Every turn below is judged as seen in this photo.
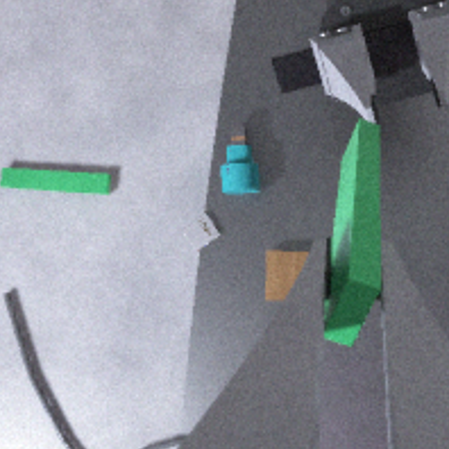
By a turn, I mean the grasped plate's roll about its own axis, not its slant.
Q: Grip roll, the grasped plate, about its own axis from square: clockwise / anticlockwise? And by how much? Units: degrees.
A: Clockwise, 22°
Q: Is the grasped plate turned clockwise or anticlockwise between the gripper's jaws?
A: Clockwise
